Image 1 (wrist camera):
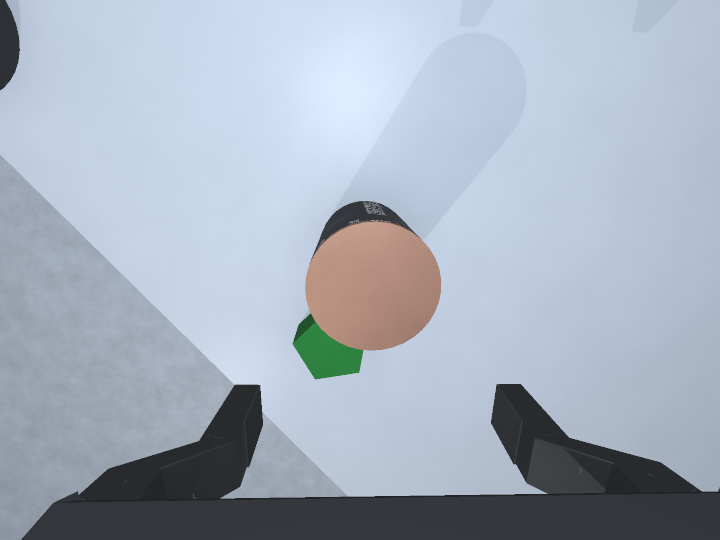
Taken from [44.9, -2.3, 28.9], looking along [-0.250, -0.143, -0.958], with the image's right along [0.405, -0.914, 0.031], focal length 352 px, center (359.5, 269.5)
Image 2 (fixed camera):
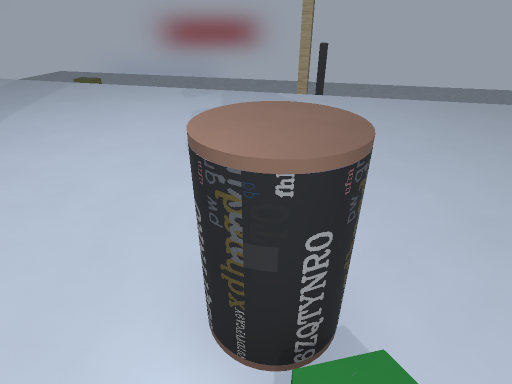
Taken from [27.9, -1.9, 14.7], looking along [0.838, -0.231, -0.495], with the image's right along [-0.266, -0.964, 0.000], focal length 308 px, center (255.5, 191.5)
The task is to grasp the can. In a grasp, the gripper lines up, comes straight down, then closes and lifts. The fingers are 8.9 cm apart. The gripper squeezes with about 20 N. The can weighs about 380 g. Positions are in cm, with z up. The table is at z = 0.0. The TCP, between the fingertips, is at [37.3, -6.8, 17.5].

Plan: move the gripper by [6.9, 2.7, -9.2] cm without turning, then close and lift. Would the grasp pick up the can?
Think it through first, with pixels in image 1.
Open fingertips: [294, 189] and [449, 191]
Their height above the table: 8.4 cm
Way in: clear.
Between the pads: nothing. They close 0.5 cm to the side of it.
Answer: No.

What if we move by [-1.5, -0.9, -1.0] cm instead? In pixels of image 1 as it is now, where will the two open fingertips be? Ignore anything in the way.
[274, 424] and [484, 422]

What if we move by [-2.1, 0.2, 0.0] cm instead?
[240, 445] and [464, 443]

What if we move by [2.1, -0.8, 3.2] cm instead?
[286, 429] and [598, 427]

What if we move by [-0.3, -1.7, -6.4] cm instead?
[315, 344] and [471, 344]
